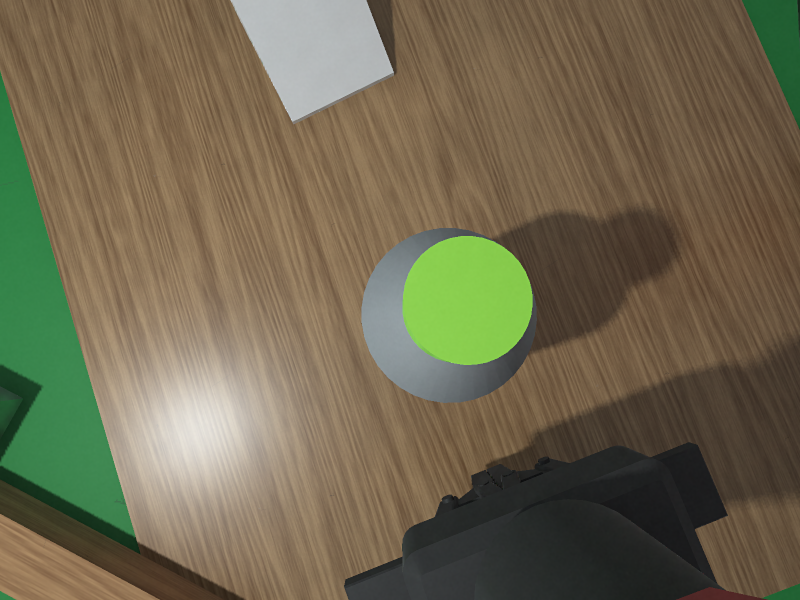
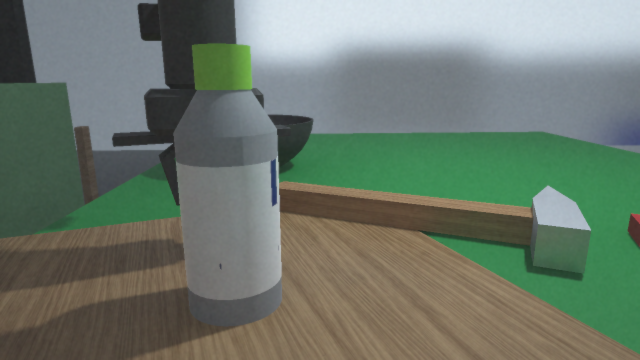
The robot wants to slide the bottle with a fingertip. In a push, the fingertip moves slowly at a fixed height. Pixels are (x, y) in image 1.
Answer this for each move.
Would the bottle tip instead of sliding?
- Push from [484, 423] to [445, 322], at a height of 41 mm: No
